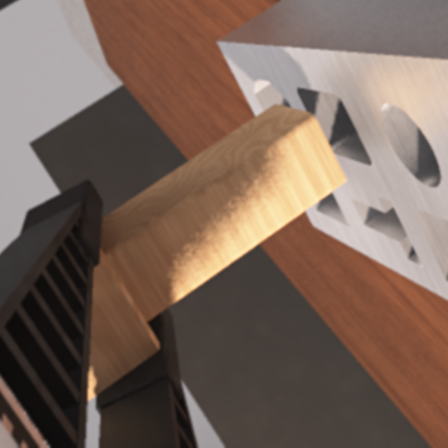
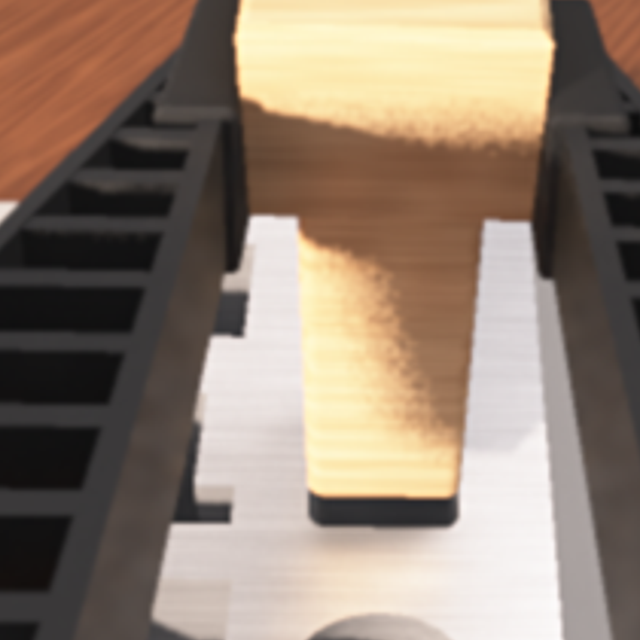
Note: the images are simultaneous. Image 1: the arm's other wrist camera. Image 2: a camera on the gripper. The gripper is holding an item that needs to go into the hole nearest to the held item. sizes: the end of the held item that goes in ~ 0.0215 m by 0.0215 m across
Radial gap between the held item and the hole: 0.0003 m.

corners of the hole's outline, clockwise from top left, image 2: x=315, y=393, x=457, y=395, x=460, y=529, x=306, y=526
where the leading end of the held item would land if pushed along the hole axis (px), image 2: x=385, y=458
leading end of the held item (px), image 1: x=308, y=141
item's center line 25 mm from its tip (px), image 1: x=233, y=192
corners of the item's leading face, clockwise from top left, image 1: x=271, y=102, x=313, y=113, x=348, y=183, x=304, y=166
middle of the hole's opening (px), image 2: x=385, y=458
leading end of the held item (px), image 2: x=385, y=427
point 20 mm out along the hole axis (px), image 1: x=273, y=165
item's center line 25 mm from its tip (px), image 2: x=388, y=321
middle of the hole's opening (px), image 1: x=332, y=125
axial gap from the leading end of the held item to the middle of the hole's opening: 8.2 mm
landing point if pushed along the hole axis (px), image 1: x=332, y=125
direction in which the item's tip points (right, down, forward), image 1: [0.83, -0.52, 0.17]
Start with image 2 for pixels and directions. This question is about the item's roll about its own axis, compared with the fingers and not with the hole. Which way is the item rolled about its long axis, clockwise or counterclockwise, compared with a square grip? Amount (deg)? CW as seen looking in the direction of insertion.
0.0 deg
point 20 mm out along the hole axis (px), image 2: x=386, y=380
